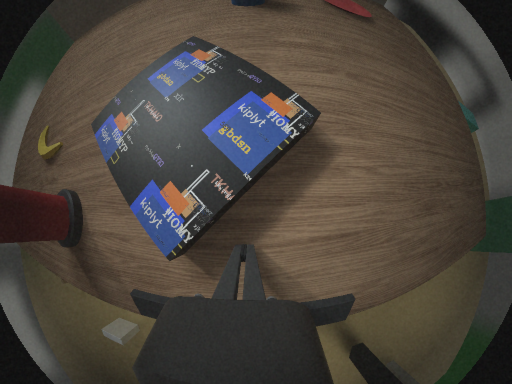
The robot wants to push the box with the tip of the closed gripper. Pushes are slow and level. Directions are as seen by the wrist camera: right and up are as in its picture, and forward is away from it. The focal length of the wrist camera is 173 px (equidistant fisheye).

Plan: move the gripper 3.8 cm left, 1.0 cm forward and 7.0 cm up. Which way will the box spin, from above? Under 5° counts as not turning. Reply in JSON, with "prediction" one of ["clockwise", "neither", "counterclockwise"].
{"prediction": "neither"}

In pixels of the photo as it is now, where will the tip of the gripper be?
(206, 172)

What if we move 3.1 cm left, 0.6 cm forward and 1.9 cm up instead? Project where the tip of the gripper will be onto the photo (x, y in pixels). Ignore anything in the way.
(212, 225)
